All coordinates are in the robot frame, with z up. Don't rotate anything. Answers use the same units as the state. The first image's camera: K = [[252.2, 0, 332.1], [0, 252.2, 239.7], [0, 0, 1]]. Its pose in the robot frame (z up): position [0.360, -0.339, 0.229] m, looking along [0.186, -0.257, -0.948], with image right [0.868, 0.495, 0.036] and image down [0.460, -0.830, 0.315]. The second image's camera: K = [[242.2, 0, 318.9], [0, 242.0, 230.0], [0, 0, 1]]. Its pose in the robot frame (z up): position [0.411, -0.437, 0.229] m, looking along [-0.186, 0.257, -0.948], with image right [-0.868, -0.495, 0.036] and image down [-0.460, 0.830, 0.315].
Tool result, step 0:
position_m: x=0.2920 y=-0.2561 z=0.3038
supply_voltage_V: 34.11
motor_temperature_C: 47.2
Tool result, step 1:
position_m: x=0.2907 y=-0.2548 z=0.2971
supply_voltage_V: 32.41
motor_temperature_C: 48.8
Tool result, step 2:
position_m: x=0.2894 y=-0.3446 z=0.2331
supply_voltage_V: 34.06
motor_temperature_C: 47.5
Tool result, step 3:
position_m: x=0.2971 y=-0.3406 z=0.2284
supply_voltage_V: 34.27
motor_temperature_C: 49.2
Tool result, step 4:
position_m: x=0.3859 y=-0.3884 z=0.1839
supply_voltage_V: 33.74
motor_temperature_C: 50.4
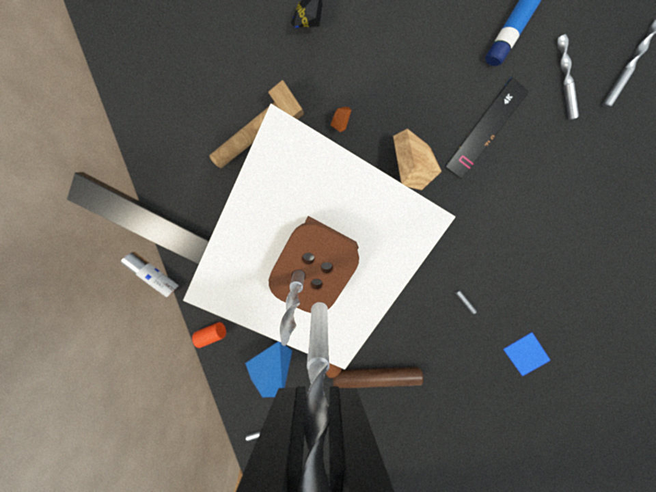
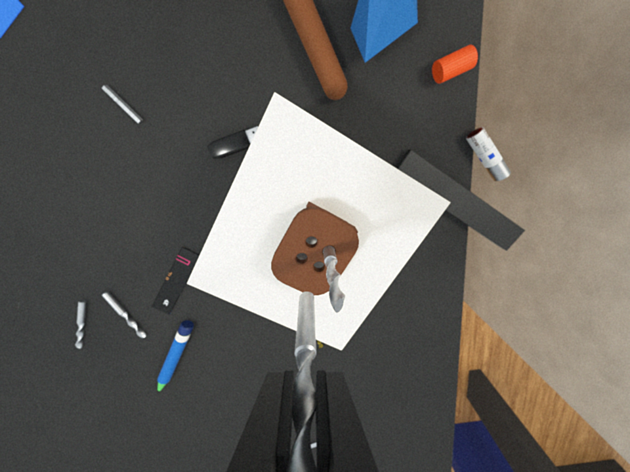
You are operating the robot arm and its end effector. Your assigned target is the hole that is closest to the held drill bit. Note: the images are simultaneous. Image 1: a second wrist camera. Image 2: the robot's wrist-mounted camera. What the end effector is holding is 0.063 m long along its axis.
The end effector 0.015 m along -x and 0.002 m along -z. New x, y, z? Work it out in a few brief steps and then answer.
Now at x=0.3859 y=-0.3884 z=0.1839
Move by x=-0.0150 y=0.0000 z=-0.0020
x: 0.3859 - 0.0150 = 0.3709
y: -0.3884 + 0.0000 = -0.3884
z: 0.1839 - 0.0020 = 0.1819
Answer: x=0.3709 y=-0.3884 z=0.1819

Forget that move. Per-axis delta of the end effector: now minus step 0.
x=0.0939 y=-0.1323 z=-0.1199

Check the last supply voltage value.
33.74 V
